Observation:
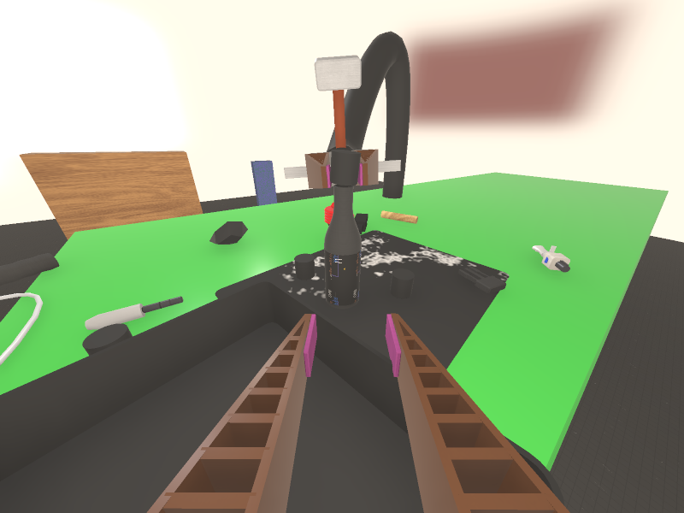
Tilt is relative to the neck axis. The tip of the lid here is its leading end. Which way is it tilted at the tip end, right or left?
left
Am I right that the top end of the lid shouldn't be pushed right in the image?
Yes
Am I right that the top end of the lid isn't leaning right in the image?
No
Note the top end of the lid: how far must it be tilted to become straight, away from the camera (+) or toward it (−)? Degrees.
3°
